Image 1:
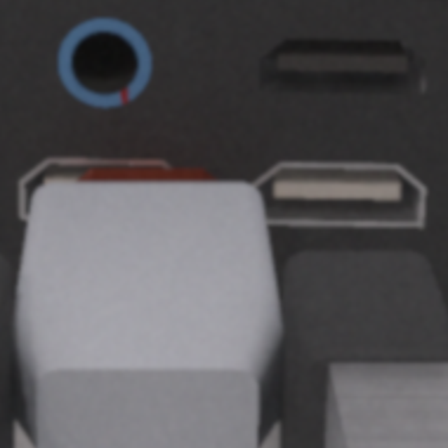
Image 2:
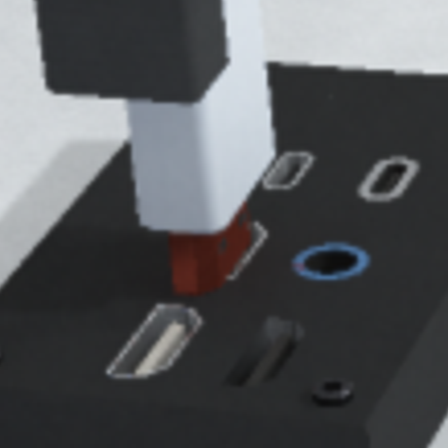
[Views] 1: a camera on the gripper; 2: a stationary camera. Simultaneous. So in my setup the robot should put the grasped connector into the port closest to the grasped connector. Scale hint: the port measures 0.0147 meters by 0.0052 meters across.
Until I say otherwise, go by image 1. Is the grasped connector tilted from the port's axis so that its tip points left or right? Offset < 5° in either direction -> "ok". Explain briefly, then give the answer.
Tip at (147, 190)
30 mm back along its center line: (147, 355)
If it were straight, that would be at (129, 354)
The difference has a component of 17.8 px right
At about 13.86 px/mm, that's 17.8 / 13.86 = 1.3 mm
Its back end leans asin(1.3 / 30) = 2° that way, so its tip points left
=> ok
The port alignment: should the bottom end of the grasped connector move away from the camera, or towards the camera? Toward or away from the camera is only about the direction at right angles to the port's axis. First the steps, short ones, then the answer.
Image 1: tip at (147, 190), port at (105, 190)
Image 2: tip at (216, 264), port at (226, 252)
Let g be the gap along the axis, d the offset away from image 1's camera, and s the offset to the right in image 1
s ≈ 3.7 mm
In image 1 it looks -0.6 mm out along the axis: 0.4 g + 0.92 d - 0.03 s = -0.6
In image 2 it looks -1.2 mm out along the axis: 0.89 g + 0.22 d - 0.39 s = -1.2
Solving: g = 0.5 mm, d = -0.7 mm
=> Away
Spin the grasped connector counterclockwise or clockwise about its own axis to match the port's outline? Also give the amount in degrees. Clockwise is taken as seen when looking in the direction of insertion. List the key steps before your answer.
Across its tip, its midline runs from (68, 190) to (225, 190)
Matched to the port, that would run from (68, 190) to (225, 190)
So it's rolled about 0°
=> 0°
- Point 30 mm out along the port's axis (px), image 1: (78, 354)
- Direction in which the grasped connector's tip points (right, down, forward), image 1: [0.00, -0.31, 0.95]
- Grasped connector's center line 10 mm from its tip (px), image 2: (207, 183)
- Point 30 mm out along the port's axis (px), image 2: (203, 0)
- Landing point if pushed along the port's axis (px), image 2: (217, 268)
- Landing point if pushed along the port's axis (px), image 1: (147, 188)
